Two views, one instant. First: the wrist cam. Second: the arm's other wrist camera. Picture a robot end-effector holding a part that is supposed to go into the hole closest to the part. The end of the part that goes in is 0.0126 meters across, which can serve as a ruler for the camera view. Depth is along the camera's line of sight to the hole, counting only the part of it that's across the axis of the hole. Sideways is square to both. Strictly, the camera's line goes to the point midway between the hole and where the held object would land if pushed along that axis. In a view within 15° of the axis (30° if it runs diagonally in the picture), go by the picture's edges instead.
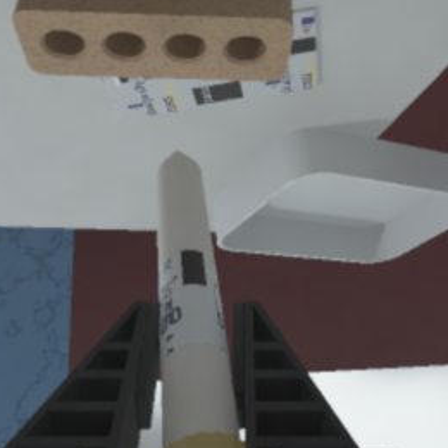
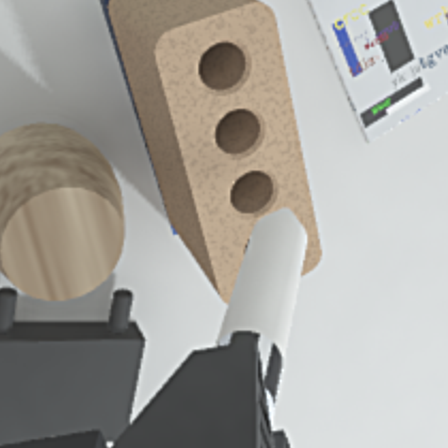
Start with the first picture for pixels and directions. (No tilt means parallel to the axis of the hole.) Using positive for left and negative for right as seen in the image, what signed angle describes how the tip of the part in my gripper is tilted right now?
4°
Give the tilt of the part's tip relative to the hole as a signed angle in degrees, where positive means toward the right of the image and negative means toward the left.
-4°
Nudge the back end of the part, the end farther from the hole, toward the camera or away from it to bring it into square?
Away from it
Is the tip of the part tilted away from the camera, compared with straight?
Yes
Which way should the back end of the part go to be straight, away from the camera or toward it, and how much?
Away from the camera, 32 degrees.
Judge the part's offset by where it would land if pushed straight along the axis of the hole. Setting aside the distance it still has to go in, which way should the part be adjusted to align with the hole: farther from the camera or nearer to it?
Farther
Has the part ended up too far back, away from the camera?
No
